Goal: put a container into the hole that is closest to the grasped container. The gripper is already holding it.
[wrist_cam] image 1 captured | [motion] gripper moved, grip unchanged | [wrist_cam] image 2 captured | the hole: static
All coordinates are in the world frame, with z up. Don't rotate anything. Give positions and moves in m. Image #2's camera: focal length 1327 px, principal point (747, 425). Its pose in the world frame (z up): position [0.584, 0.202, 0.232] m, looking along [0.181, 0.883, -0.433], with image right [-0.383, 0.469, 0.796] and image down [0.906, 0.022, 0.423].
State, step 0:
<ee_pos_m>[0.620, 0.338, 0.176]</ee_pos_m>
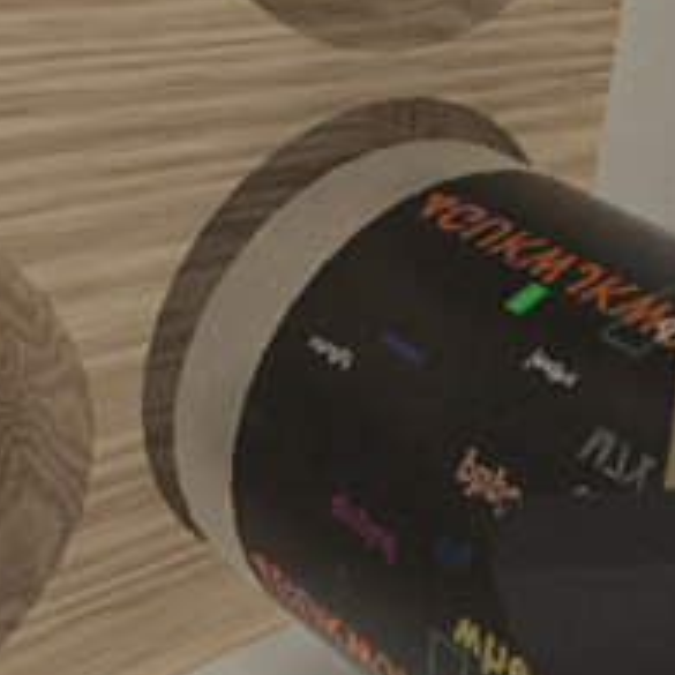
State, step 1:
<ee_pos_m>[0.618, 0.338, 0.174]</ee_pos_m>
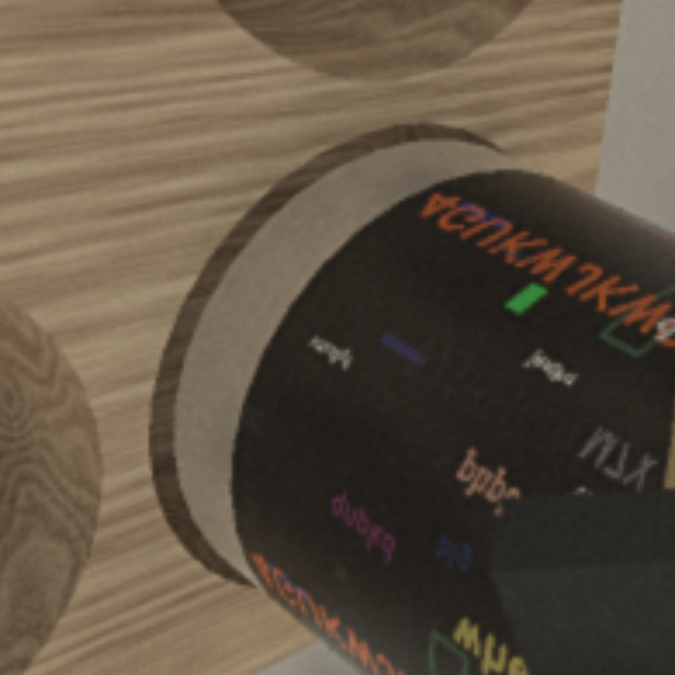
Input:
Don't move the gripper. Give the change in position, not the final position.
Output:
[0.000, 0.000, 0.000]
